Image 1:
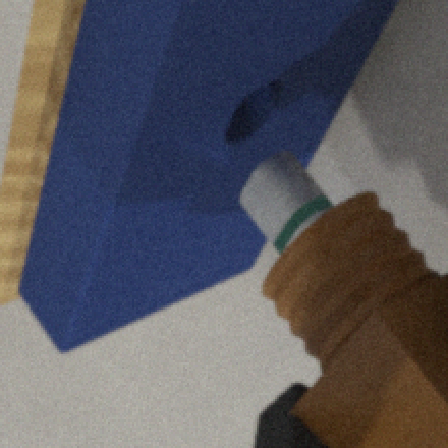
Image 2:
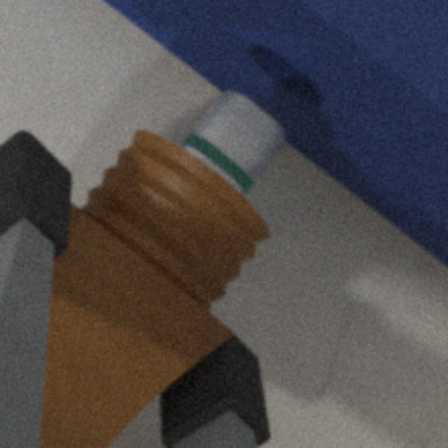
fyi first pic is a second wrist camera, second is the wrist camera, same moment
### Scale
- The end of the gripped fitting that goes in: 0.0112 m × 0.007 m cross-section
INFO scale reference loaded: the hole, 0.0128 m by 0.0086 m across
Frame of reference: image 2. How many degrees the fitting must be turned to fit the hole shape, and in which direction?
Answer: 6° counterclockwise

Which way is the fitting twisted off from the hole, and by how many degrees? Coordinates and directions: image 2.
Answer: Clockwise, 6°

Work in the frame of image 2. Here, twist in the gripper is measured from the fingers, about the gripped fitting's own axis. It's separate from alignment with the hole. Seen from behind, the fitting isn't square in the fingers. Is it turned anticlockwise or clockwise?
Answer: anticlockwise

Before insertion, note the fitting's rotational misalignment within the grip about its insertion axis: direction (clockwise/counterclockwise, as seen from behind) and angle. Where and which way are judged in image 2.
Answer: Counterclockwise, 22°

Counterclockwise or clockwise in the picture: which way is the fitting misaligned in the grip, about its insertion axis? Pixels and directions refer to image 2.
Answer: counterclockwise

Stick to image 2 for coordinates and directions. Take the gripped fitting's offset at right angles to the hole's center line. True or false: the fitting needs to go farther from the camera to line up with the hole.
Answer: True

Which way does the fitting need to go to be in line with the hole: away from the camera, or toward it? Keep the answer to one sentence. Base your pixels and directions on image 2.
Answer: It needs to go away from the camera.

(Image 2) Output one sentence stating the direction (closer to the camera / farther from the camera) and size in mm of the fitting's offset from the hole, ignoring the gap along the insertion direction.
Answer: The fitting is 5.4 mm closer to the camera.
